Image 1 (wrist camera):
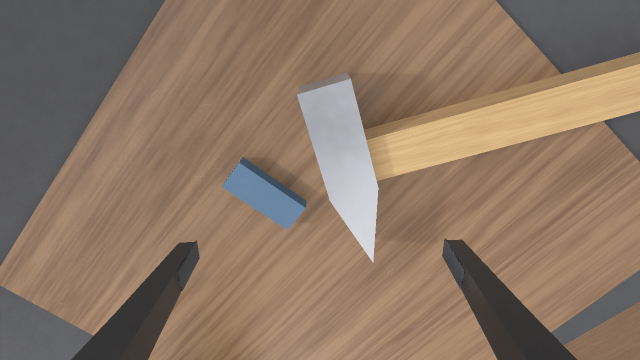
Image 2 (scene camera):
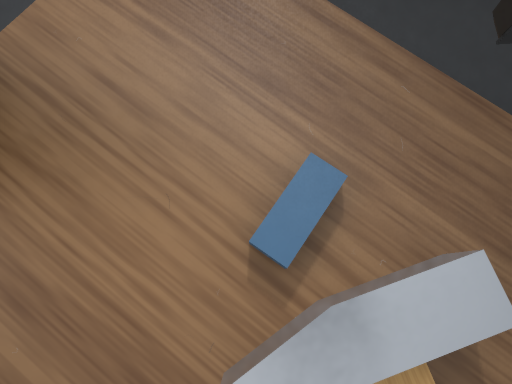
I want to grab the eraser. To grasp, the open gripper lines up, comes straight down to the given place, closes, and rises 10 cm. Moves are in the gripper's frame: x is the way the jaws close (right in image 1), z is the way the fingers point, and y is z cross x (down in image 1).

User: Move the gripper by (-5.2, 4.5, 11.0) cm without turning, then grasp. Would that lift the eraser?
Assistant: No
